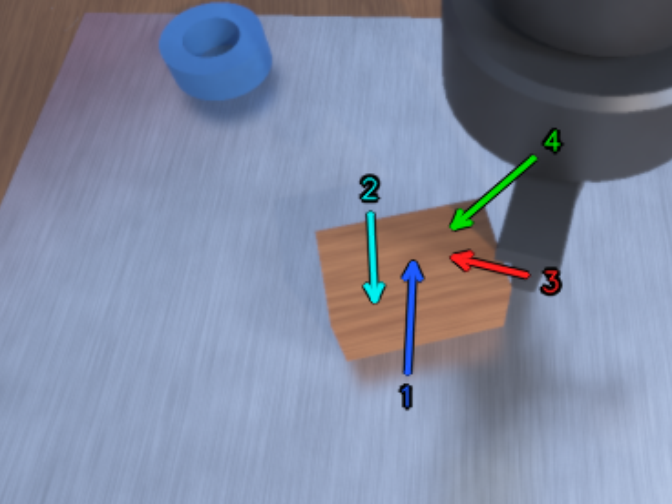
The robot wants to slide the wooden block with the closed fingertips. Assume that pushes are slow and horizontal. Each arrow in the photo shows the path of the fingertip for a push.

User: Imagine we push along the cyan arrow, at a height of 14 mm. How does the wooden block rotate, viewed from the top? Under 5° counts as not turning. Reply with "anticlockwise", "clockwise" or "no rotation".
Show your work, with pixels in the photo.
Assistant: The push goes from (370, 214) to (374, 299).
In the photo, it goes mostly down.
The center of mass is at (413, 280). Projected to the push's height, it's at (414, 286).
The push's line passes left of the center of mass.
Pushing down, left of the center of mass, turns it counterclockwise.
Answer: anticlockwise
